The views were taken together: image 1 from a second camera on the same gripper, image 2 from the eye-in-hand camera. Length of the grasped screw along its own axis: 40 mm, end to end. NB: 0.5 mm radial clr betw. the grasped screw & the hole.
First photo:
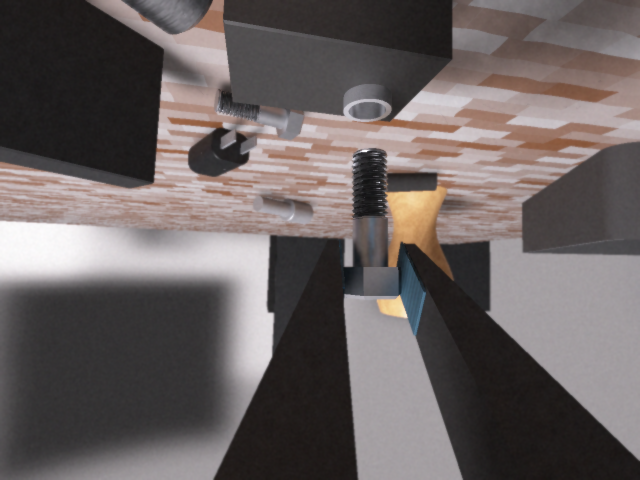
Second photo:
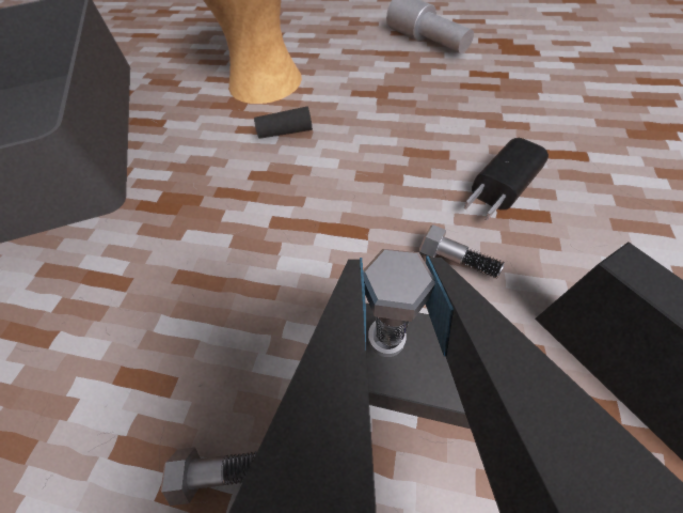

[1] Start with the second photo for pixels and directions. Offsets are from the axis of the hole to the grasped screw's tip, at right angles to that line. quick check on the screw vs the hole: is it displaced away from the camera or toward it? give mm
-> toward the camera, 4 mm
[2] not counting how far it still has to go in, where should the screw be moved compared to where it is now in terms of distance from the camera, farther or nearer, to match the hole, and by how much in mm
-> farther, 4 mm
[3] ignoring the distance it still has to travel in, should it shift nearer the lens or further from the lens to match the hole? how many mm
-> further from the lens, 4 mm
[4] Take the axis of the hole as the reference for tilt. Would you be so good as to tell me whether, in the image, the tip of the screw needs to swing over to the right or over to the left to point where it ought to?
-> It needs to swing 2° over to the left.
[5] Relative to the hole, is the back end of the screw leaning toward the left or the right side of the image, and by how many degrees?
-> Toward the left side, 2 degrees
